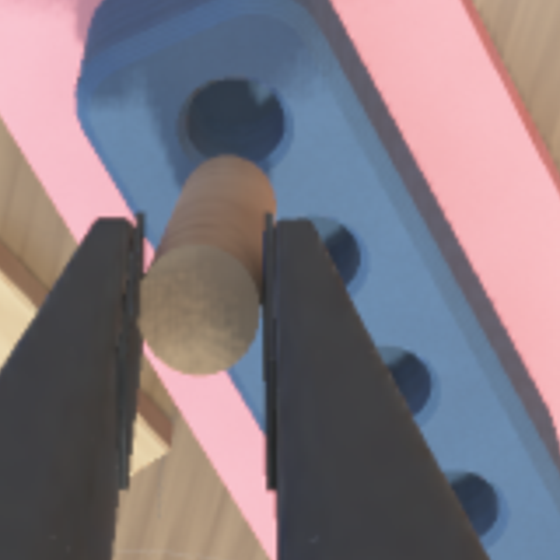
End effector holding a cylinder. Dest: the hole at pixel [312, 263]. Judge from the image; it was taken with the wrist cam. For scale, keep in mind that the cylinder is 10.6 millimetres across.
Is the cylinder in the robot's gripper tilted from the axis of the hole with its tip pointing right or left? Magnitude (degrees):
right, 3°

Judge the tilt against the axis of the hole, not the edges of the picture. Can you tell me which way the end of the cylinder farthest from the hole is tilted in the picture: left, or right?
Left

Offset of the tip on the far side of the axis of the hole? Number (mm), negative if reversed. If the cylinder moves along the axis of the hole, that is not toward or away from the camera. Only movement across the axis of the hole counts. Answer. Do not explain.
-11

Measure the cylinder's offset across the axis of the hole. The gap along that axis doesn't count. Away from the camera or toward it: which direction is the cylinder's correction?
Away from the camera.

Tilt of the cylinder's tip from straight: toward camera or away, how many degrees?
Away, 22°

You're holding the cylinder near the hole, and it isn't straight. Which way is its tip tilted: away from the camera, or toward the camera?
away

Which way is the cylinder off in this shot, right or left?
It's off to the left.

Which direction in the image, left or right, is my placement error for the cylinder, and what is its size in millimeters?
Left, 9 mm
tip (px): (228, 206)
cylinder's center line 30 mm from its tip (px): (202, 295)
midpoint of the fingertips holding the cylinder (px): (203, 270)
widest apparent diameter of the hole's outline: 98 px
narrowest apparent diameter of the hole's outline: 84 px
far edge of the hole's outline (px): (313, 305)
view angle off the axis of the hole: 38°
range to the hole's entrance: 17.2 cm
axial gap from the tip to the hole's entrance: 4 mm
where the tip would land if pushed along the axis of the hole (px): (228, 183)
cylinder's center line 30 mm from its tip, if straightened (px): (223, 423)
